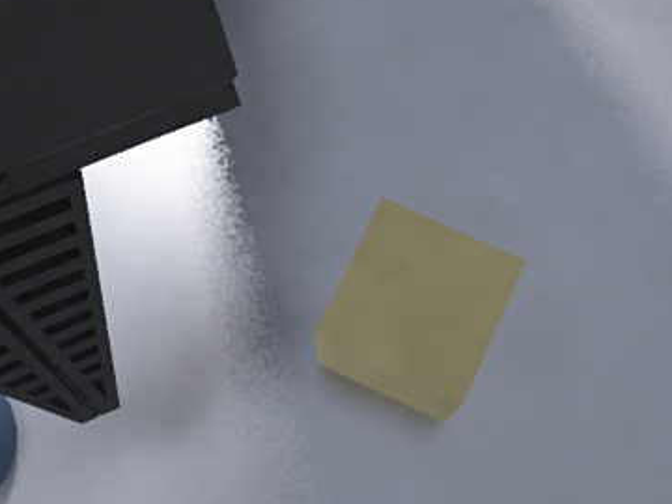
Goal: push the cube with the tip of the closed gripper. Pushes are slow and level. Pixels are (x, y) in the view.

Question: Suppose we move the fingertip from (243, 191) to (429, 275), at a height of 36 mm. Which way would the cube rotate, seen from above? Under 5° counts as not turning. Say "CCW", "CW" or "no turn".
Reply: CW

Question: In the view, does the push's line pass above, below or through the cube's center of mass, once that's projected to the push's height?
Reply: Above it

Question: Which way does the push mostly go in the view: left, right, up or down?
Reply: right
